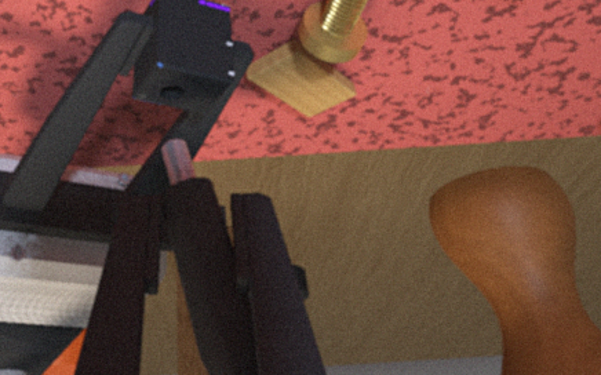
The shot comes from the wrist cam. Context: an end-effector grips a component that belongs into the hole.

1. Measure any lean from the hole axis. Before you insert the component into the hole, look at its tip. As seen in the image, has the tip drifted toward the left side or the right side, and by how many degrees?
The left side, 15 degrees
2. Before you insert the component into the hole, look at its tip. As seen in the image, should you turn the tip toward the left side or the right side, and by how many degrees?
The right side, 15 degrees
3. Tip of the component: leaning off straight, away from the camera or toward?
Away
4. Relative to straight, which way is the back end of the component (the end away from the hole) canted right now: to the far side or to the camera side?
Camera side
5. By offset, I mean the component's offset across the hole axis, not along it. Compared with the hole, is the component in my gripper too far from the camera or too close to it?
It's too far from the camera.
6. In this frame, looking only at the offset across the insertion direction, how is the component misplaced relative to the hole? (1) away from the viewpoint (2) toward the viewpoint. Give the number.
1
